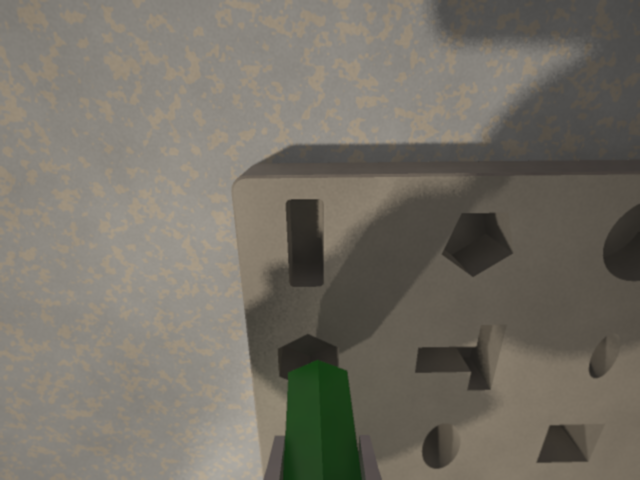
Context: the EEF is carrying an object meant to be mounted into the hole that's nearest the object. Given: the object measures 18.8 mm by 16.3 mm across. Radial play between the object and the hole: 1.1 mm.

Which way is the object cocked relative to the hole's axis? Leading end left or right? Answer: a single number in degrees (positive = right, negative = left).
-1.3
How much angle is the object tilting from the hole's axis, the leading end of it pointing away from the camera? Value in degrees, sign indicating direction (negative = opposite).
-8.9
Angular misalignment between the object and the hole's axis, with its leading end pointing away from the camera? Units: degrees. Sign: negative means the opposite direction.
-8.9
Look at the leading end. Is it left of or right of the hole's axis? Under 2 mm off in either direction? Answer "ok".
right
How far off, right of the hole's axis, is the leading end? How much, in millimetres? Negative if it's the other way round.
2.7
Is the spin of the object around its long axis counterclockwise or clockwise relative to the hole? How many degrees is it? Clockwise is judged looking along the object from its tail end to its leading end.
0.0°
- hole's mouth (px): (308, 362)
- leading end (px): (317, 379)
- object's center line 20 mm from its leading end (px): (321, 455)
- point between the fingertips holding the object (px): (322, 452)
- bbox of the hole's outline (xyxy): [277, 335, 339, 387]
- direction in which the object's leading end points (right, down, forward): [-0.04, -0.51, 0.86]
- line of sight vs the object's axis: 53.9°
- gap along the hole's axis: 6.7 mm
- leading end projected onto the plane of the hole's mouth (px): (317, 362)
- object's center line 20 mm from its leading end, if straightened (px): (319, 447)
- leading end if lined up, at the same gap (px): (308, 379)
